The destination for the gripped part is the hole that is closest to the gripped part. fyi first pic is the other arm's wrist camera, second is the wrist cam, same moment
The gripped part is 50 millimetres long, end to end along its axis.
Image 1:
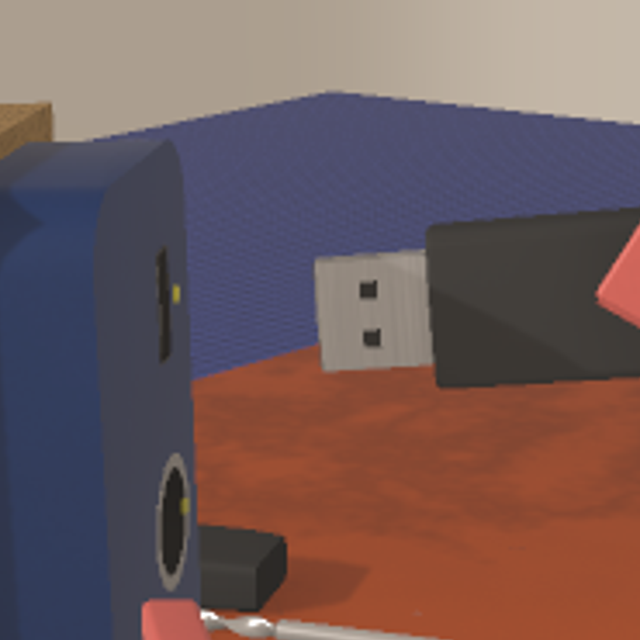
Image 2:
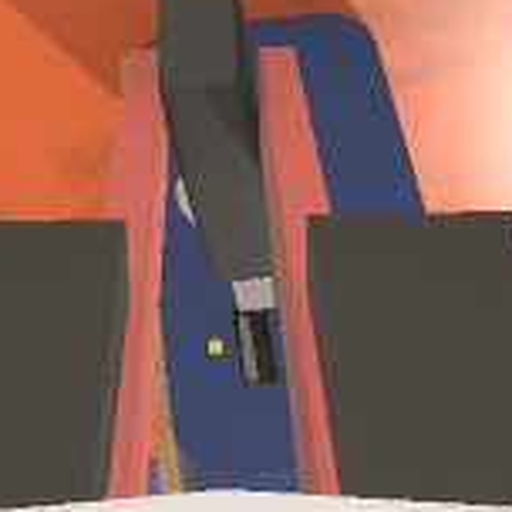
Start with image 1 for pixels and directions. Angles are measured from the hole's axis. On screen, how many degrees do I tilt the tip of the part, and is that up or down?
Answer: 5°, up

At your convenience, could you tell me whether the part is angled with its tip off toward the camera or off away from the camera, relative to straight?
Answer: Toward

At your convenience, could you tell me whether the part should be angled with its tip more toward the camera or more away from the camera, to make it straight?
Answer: Away

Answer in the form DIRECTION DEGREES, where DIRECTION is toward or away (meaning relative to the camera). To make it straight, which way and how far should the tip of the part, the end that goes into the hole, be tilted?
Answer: away 4

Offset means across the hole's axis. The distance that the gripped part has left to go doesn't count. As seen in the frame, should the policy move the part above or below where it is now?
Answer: Above
